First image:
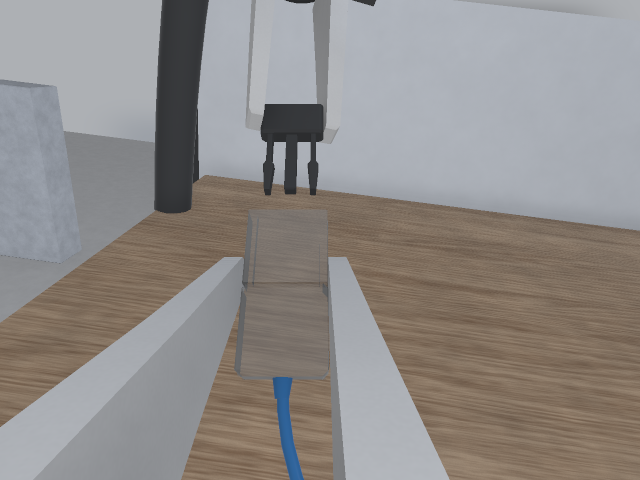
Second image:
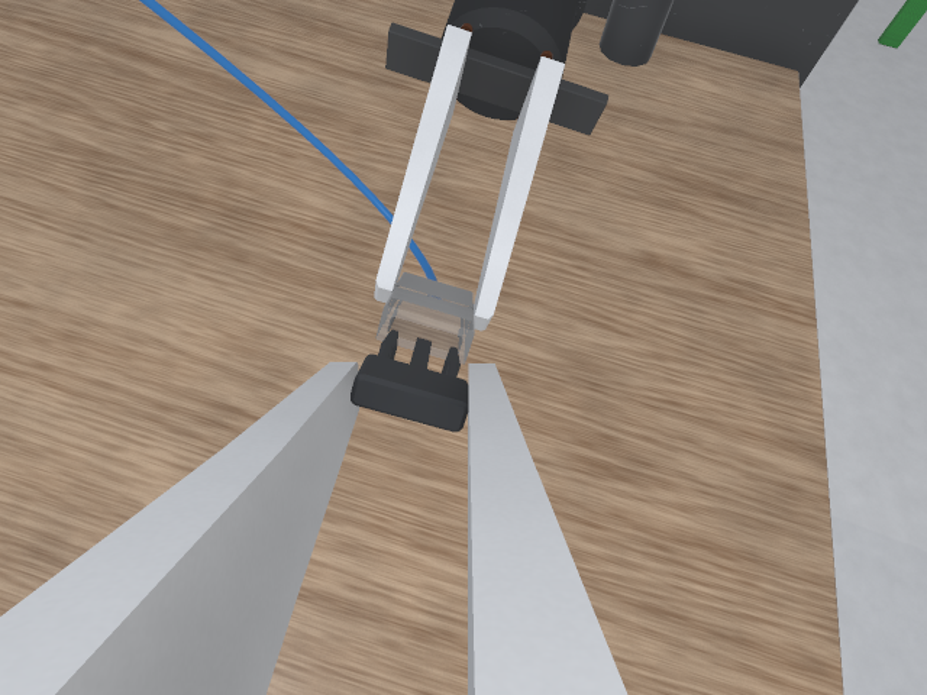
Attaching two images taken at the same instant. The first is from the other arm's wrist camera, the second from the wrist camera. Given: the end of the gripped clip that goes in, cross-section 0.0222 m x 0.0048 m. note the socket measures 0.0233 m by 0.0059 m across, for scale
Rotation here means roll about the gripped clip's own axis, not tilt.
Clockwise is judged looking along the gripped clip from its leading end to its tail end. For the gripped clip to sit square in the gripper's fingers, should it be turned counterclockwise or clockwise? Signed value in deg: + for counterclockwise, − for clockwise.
-16
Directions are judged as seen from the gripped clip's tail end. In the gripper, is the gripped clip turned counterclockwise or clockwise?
clockwise
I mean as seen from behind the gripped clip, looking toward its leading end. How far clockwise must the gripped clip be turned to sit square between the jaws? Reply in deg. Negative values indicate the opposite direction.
-16
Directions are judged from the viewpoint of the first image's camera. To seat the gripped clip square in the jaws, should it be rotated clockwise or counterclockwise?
clockwise
